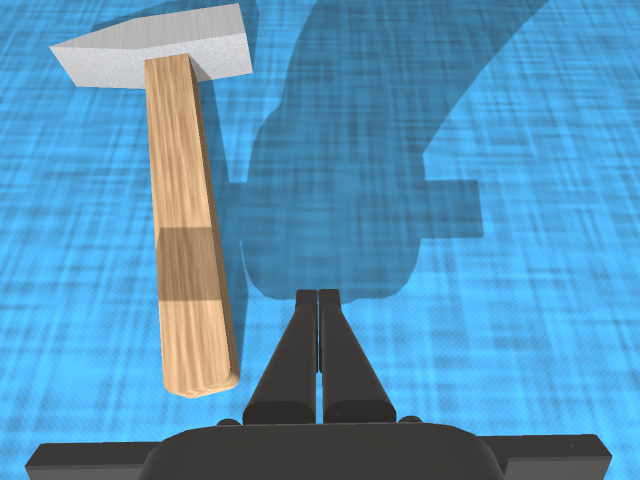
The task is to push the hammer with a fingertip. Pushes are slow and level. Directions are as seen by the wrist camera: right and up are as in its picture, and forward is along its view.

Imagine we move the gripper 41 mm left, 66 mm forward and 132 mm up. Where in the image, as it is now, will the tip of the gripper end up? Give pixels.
(238, 29)

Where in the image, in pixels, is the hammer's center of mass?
(175, 62)

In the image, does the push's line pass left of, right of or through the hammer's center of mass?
Right of it

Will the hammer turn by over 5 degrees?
Yes

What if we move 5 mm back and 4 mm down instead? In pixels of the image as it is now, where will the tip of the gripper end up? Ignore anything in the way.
(318, 321)

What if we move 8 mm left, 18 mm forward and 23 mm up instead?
(298, 241)

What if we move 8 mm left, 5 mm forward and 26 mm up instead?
(296, 233)

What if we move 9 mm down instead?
(318, 334)
